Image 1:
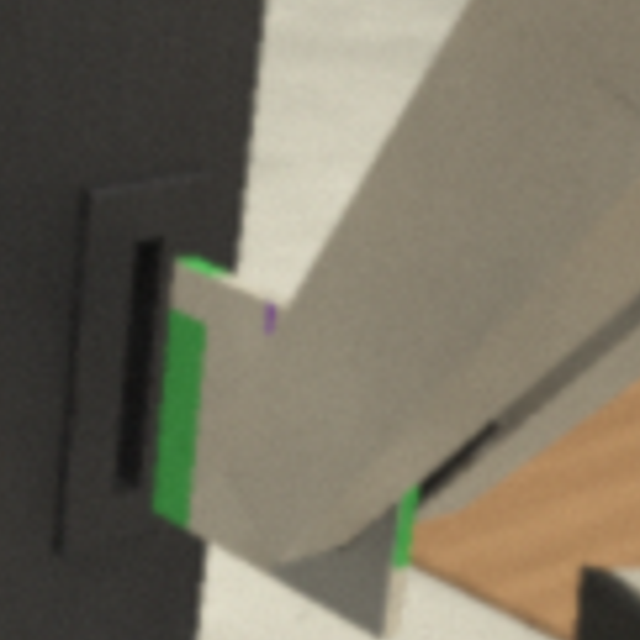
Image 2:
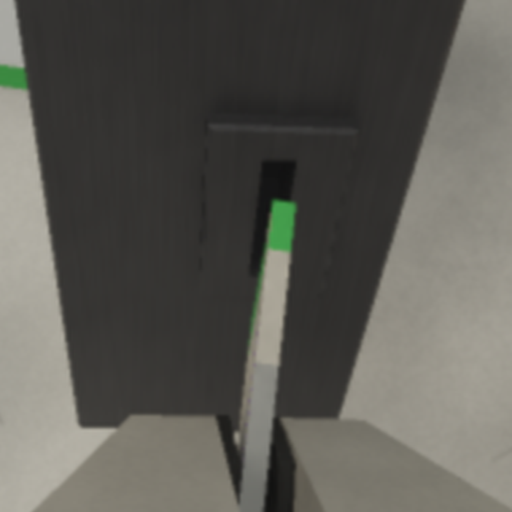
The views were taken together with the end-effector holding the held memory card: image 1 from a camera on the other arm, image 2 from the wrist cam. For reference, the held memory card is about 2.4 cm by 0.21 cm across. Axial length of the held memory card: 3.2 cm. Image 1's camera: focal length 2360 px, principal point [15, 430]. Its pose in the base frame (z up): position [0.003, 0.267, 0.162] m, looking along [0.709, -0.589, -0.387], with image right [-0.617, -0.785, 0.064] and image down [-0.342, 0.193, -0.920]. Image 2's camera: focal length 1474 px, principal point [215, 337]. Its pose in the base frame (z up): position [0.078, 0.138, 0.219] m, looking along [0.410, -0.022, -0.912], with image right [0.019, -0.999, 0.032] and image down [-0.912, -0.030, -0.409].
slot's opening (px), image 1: [137, 368]
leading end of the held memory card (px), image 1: [172, 385]
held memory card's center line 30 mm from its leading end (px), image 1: [392, 496]
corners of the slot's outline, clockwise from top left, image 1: [135, 242], [163, 236], [140, 489], [112, 496]
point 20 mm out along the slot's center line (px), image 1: [289, 443]
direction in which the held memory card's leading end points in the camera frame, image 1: [-0.54, -0.32, 0.78]
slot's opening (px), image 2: [270, 223]
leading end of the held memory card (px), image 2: [272, 262]
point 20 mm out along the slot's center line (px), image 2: [270, 401]
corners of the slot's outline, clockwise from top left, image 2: [262, 159], [297, 160], [278, 277], [248, 276]
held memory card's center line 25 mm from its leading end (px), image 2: [247, 488]
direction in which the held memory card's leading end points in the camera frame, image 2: [0.11, -0.89, 0.45]
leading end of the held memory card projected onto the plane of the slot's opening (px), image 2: [272, 223]
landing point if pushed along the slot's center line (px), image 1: [139, 369]

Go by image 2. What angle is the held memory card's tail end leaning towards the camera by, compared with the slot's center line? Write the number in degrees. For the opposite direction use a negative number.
3

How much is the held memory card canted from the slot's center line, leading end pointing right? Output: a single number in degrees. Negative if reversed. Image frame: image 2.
5

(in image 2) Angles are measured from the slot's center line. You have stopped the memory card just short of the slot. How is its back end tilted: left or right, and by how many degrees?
Left, 5°
